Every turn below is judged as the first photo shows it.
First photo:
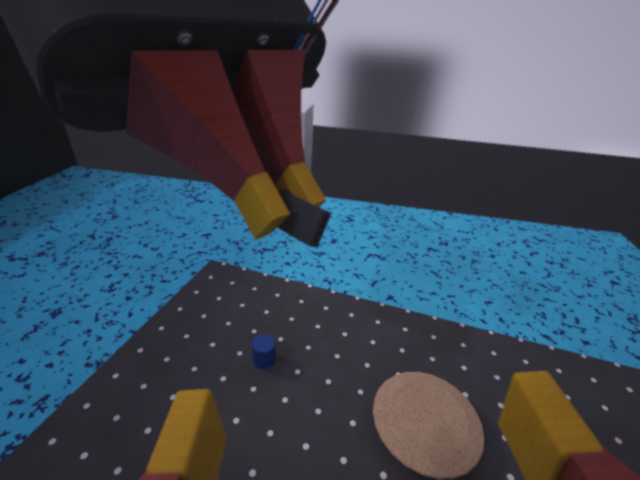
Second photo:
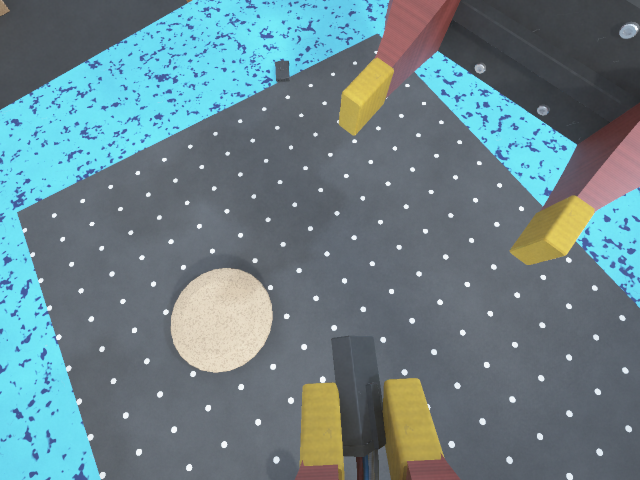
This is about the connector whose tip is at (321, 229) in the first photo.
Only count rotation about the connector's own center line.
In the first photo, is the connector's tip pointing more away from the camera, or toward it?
Toward
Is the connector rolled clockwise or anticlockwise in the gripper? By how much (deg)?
29 degrees clockwise
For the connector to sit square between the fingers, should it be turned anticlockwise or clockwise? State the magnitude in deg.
29 degrees anticlockwise
